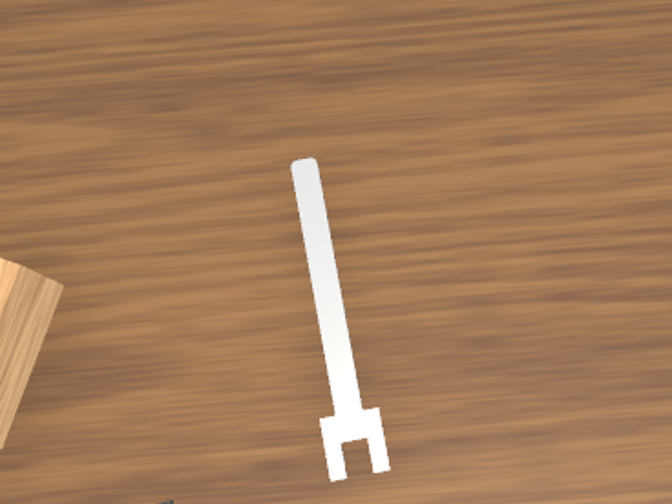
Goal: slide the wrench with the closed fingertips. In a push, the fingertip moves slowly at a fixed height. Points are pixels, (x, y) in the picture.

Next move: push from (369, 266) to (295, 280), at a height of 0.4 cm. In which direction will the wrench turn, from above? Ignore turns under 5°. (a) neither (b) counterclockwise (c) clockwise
b

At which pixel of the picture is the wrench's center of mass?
(334, 329)

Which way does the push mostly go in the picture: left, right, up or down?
left
